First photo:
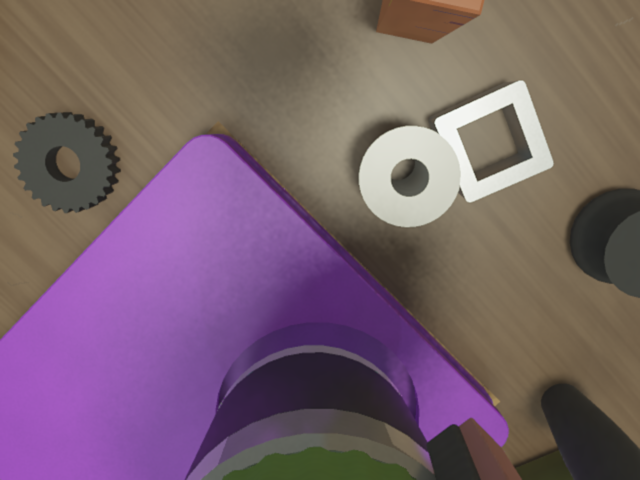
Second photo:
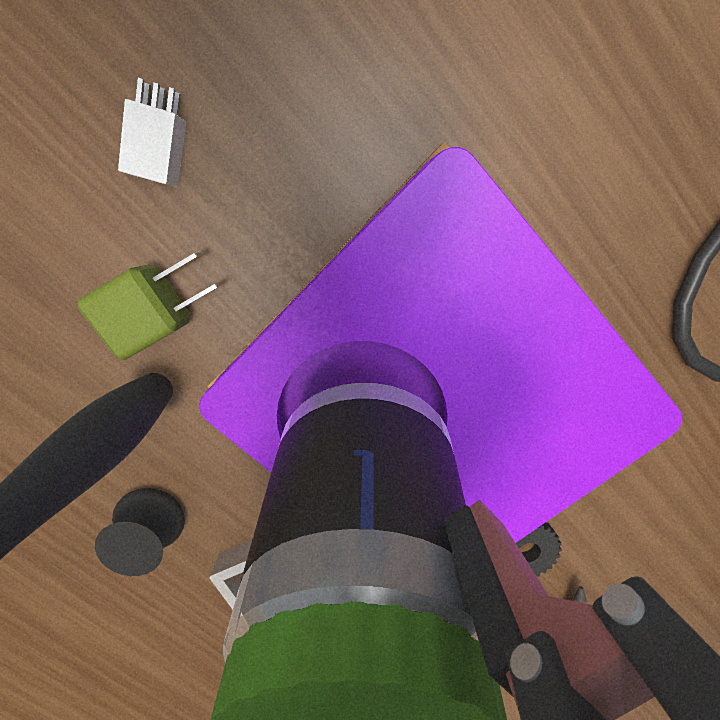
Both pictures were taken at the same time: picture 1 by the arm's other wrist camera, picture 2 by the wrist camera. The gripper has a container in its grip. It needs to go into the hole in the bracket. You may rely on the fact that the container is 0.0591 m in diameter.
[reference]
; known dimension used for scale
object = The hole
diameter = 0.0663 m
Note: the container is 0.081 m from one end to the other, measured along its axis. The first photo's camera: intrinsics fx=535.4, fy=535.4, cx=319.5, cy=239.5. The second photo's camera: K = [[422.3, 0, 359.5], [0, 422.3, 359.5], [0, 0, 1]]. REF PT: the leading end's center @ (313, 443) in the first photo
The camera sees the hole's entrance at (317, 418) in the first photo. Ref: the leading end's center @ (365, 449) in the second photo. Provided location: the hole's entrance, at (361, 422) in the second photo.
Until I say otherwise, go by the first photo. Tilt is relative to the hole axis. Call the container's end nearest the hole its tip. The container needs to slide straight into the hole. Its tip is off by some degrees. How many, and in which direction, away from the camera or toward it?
10.7 degrees, away from the camera.
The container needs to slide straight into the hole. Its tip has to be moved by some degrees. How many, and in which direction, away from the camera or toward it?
10.7 degrees, toward the camera.
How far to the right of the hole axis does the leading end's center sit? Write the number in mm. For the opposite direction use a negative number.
-1.4
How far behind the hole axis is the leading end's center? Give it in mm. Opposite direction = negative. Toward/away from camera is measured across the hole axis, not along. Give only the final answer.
-1.7
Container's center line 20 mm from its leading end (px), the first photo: (314, 475)
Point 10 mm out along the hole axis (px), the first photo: (317, 435)
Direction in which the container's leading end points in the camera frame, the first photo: [-0.03, -0.03, 1.00]
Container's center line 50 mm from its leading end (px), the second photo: (362, 587)
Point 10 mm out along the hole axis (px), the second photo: (361, 435)
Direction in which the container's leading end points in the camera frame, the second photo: [0.03, -0.51, 0.86]
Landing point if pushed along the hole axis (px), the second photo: (365, 426)
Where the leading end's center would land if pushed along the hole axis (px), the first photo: (313, 413)
